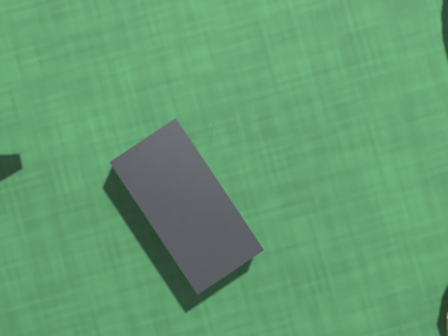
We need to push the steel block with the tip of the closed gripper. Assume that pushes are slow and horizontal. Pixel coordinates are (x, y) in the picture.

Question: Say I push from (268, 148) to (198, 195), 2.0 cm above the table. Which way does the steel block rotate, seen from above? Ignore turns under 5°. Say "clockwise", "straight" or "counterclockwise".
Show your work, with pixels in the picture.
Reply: In the picture, it goes mostly left.
The center of mass is at (186, 203).
The push's line passes through the center of mass.
Pushing left, through the center of mass, slides it with almost no turn.
Answer: straight
